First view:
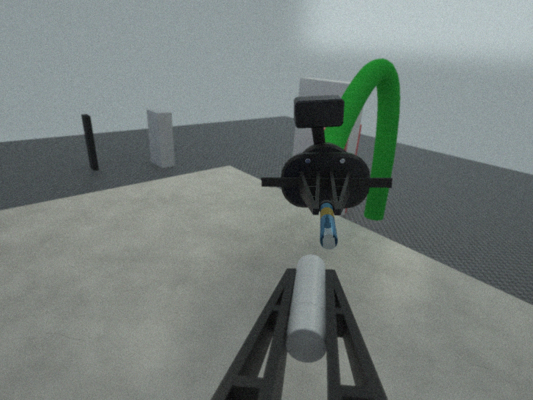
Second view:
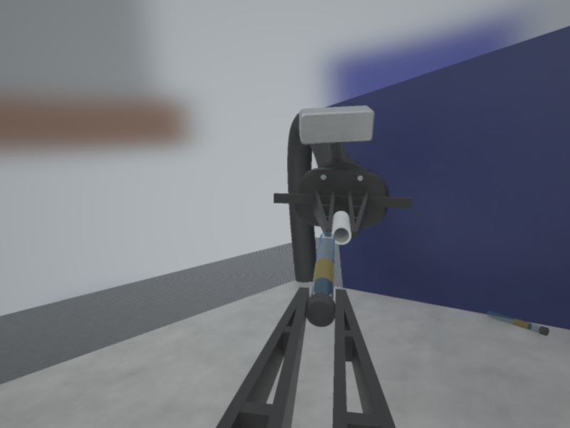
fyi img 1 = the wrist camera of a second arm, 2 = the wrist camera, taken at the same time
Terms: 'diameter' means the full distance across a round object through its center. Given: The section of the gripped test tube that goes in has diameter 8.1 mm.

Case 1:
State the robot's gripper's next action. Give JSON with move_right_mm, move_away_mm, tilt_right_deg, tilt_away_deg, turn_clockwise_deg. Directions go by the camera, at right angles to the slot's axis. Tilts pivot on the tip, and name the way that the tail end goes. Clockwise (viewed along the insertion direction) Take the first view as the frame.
{"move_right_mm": -7.4, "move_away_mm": 3.1, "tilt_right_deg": 0, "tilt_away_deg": -5, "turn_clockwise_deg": 0}
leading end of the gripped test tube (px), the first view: x=328, y=241
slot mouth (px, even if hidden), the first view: x=311, y=267
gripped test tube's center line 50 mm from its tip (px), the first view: x=326, y=214
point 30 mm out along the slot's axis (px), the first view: x=313, y=237
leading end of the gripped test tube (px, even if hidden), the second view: x=327, y=238
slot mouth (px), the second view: x=341, y=235
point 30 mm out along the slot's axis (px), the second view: x=341, y=250
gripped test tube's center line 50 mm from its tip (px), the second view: x=323, y=283
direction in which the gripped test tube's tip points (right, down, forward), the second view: [0.15, -0.29, 0.95]
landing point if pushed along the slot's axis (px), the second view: x=328, y=229
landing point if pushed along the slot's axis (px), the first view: x=329, y=260
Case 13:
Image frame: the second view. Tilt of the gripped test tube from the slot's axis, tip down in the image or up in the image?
up
